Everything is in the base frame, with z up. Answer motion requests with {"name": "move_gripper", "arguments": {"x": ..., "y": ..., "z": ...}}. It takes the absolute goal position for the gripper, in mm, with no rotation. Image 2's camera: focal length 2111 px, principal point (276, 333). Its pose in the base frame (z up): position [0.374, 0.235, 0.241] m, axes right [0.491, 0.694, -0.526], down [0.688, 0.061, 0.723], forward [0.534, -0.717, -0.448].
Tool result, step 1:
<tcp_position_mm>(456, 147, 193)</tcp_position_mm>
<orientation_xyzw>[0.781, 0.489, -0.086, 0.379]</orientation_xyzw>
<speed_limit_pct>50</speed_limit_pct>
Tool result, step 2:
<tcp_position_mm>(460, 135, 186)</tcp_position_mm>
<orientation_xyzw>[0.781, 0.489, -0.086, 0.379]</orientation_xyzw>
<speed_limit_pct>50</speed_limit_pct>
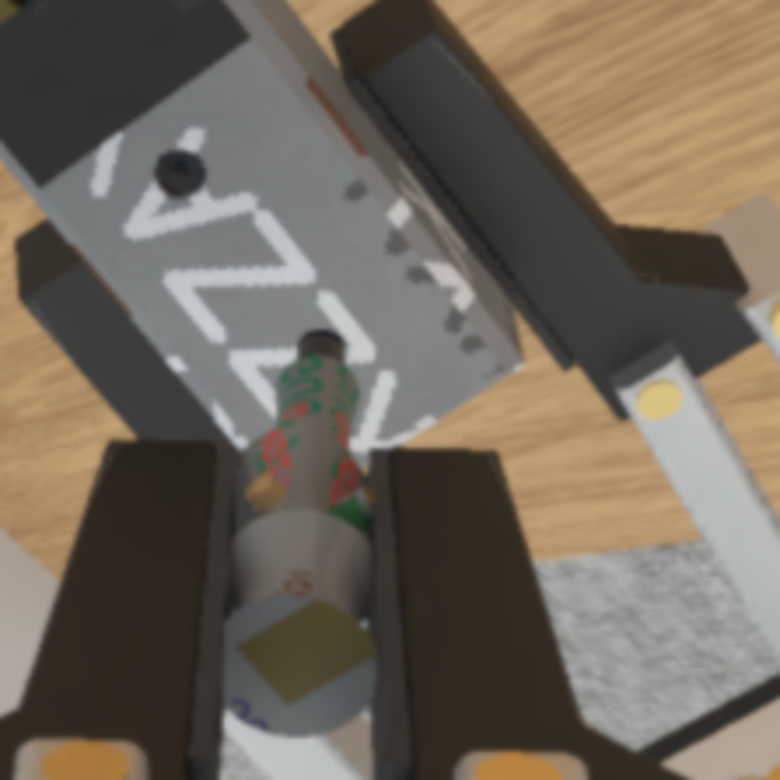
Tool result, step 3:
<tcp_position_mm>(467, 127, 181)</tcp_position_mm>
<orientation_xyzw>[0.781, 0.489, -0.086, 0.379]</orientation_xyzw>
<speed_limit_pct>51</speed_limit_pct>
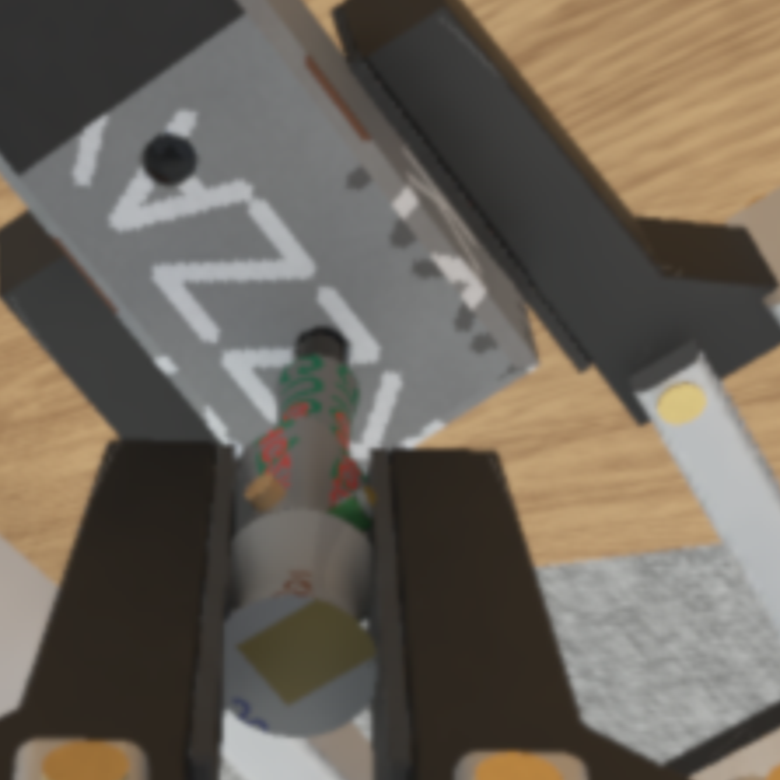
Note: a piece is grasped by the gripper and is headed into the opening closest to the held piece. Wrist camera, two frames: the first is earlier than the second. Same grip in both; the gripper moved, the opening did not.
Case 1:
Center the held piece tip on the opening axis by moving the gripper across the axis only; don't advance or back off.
{"name": "move_gripper", "arguments": {"x": 467, "y": 127, "z": 181}}
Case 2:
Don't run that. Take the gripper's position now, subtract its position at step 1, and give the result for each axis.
(11, -20, -12)
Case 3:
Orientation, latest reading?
[0.781, 0.489, -0.086, 0.379]
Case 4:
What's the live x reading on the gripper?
467
